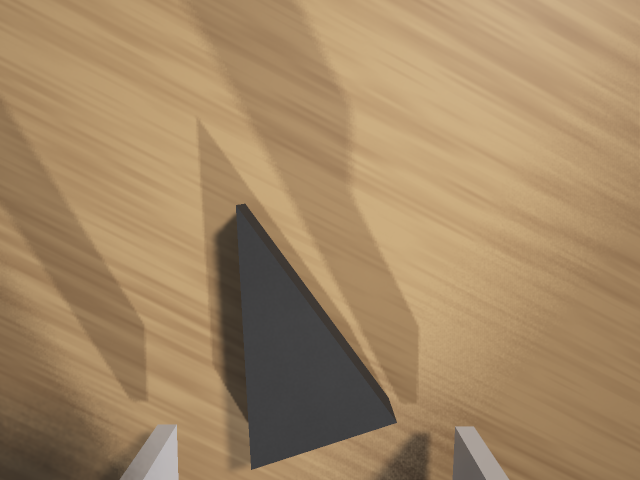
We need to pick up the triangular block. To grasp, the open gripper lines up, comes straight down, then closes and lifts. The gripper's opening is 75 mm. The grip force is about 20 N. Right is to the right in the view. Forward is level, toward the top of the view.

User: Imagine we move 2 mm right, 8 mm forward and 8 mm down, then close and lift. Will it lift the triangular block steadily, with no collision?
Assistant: Yes

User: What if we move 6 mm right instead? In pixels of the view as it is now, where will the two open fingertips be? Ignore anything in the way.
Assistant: (199, 462) and (472, 464)

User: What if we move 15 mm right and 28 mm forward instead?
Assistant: (230, 364) and (511, 366)
